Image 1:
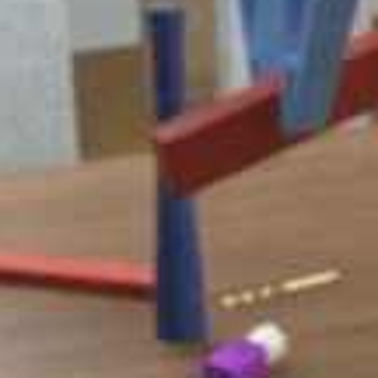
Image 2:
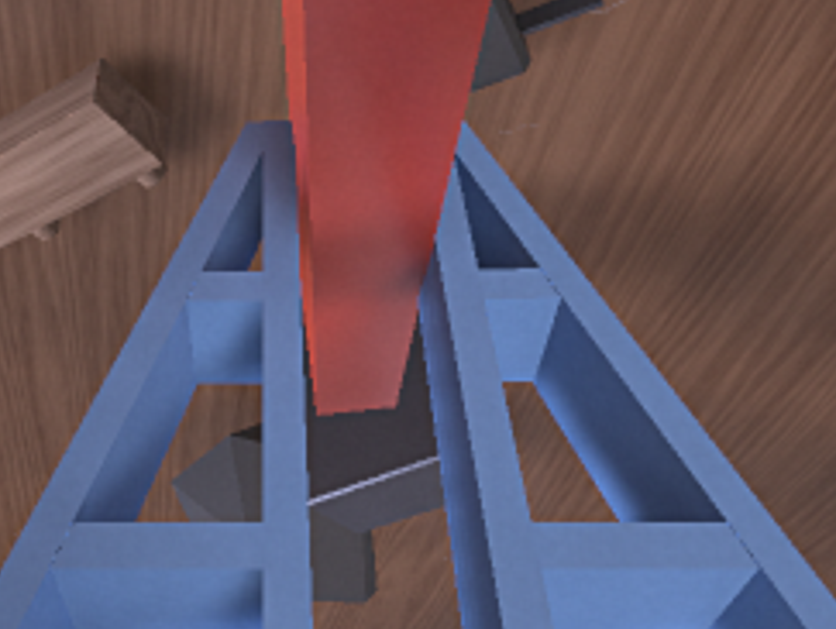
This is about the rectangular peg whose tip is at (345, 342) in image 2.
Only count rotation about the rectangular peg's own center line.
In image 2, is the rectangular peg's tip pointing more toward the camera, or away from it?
Away
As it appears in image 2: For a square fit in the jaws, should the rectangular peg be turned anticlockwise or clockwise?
Clockwise
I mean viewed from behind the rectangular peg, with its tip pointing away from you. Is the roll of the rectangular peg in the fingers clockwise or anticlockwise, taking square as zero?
Anticlockwise
